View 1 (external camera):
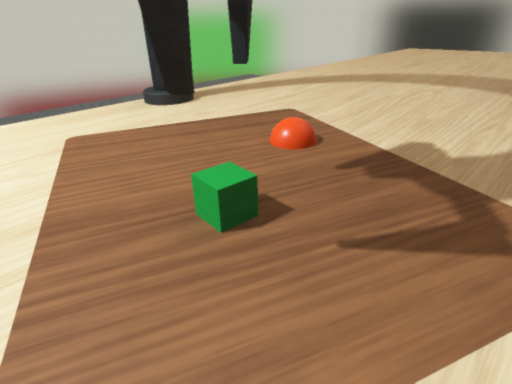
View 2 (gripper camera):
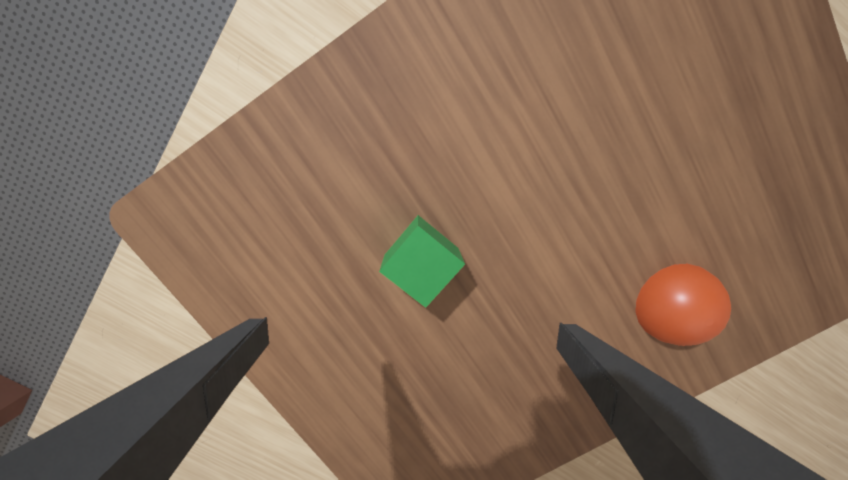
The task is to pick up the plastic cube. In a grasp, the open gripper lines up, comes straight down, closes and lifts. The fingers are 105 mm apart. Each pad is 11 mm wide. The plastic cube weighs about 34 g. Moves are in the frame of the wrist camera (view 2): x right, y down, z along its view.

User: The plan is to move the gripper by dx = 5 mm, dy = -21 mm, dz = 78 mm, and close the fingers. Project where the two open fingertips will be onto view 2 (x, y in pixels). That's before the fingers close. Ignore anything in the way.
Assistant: (336, 259) and (516, 263)

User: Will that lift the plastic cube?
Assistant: Yes
